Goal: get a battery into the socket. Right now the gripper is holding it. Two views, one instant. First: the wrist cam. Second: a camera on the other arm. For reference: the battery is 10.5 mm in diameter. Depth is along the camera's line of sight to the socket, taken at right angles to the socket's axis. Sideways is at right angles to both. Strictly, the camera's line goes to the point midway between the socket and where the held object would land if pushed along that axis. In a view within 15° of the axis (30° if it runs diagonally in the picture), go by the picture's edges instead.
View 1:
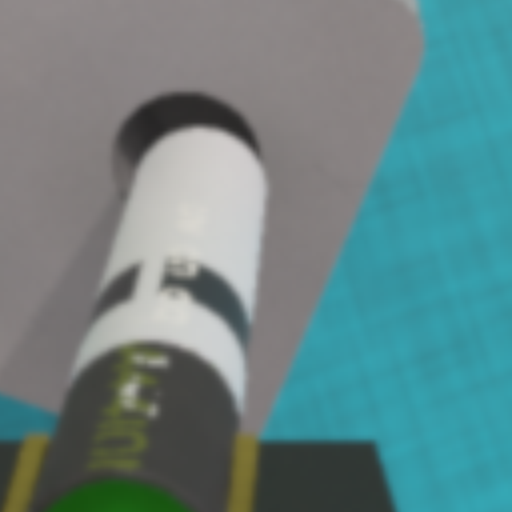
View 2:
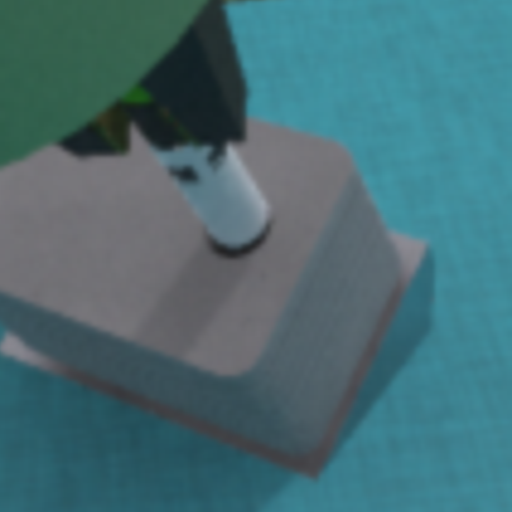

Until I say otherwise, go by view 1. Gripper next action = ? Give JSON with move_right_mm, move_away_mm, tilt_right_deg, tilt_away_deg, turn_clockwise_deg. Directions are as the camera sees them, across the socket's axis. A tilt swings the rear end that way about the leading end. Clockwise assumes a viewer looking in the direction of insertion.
{"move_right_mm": -1.6, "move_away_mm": -0.3, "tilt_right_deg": 0, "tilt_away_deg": 0, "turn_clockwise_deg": 0}
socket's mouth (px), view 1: (186, 163)
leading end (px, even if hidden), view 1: (200, 188)
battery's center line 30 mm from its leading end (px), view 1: (154, 405)
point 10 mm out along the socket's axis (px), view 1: (172, 217)
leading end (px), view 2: (238, 218)
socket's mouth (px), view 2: (236, 224)
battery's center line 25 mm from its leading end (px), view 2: (188, 142)
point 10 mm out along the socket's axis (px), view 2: (217, 196)
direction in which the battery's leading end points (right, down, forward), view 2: [0.33, 0.45, 0.83]
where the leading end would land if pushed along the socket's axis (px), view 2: (245, 227)
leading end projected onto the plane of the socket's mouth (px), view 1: (204, 170)

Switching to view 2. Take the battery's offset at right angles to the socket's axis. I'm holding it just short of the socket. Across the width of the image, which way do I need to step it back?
To the left.

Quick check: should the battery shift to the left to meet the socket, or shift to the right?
It should shift to the left.
